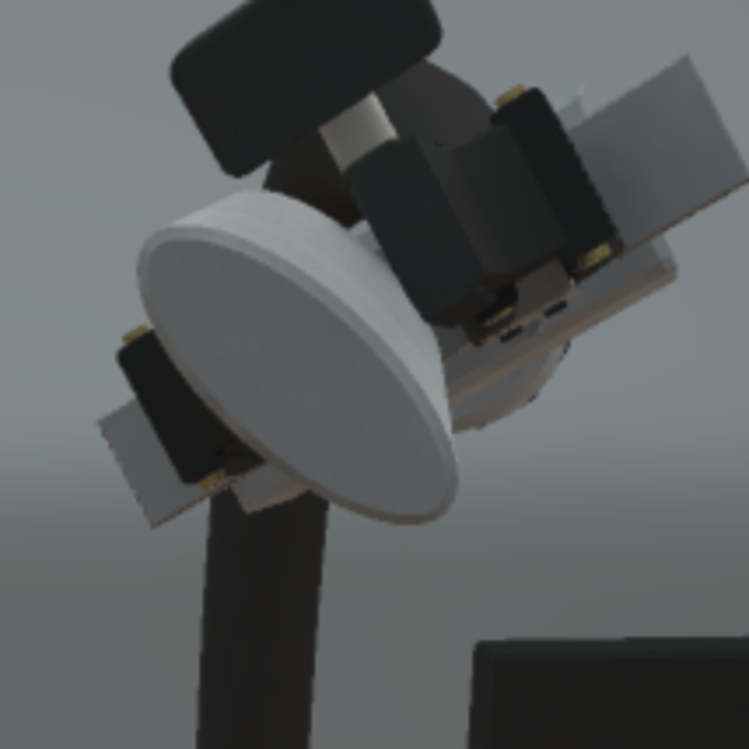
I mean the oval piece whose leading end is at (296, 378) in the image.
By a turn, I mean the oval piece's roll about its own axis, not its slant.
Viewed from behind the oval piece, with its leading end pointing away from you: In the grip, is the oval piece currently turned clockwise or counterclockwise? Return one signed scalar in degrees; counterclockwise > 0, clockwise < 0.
-18
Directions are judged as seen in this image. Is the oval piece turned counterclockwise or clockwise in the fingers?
counterclockwise
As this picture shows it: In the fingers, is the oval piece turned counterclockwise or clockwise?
counterclockwise
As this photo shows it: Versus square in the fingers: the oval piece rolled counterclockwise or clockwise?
counterclockwise
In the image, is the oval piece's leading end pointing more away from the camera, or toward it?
toward
